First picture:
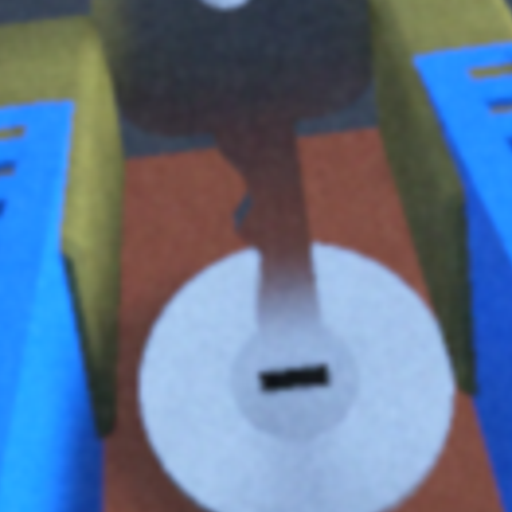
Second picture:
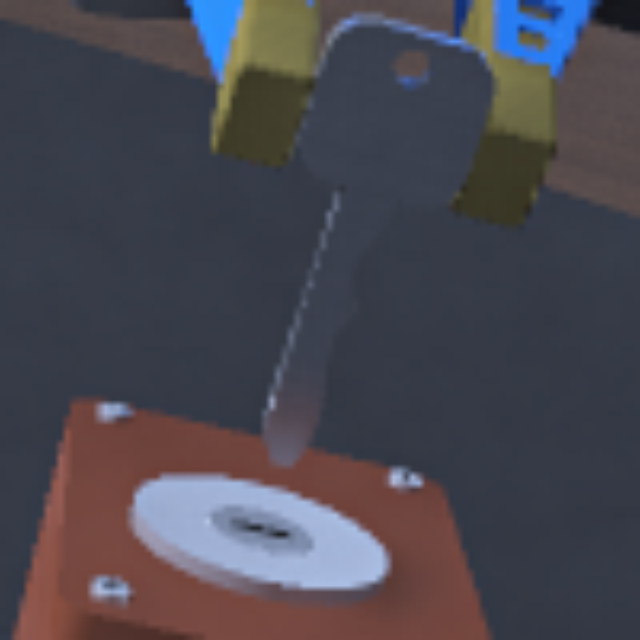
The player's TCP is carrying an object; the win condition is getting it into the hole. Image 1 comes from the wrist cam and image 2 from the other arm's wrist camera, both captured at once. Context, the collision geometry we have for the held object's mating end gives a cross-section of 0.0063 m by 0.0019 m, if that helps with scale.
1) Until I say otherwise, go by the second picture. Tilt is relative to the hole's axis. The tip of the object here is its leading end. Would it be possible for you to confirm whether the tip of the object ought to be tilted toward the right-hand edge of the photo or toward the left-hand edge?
It ought to be tilted toward the right-hand edge.
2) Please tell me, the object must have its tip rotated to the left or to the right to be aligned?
To the right.
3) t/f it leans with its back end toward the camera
true
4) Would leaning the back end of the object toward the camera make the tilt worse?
Yes
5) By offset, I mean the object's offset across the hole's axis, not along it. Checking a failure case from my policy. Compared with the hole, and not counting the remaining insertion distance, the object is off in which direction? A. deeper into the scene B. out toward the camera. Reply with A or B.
A
